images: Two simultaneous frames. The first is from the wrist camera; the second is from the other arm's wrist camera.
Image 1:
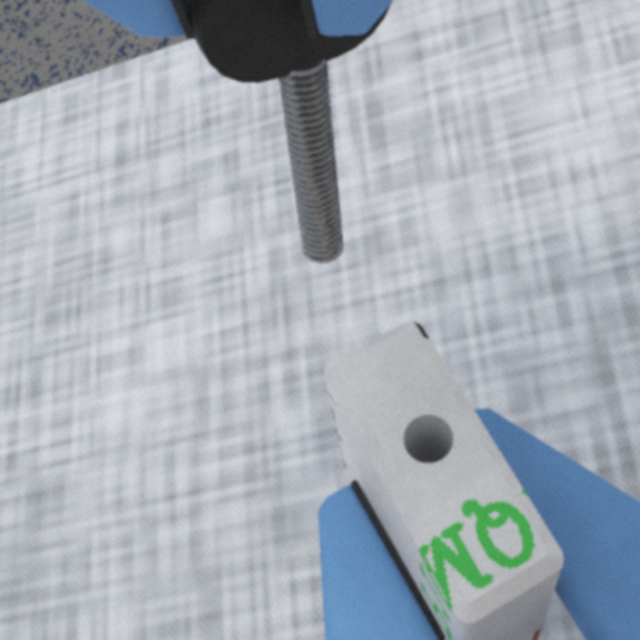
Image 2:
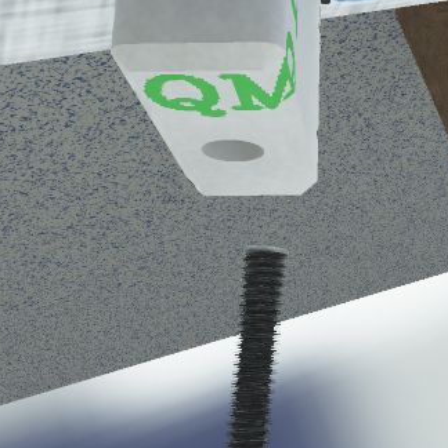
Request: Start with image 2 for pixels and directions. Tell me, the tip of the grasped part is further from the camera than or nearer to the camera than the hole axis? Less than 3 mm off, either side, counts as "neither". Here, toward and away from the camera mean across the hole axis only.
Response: Further

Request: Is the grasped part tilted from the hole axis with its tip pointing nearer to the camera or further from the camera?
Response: Nearer

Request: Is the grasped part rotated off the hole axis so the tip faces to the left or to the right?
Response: Right
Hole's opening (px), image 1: (428, 438)
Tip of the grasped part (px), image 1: (323, 248)
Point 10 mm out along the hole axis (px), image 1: (427, 406)
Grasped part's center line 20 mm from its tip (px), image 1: (311, 146)
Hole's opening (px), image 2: (232, 151)
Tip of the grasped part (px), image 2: (266, 248)
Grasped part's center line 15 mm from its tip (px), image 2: (254, 369)
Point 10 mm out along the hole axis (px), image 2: (227, 247)
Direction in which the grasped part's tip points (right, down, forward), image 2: [0.07, -0.96, 0.26]
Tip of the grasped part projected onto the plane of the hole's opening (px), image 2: (267, 232)
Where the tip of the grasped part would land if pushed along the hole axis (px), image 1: (324, 256)

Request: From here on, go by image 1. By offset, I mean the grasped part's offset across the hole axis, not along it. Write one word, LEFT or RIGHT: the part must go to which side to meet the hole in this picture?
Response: RIGHT

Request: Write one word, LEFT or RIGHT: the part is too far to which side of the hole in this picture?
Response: LEFT
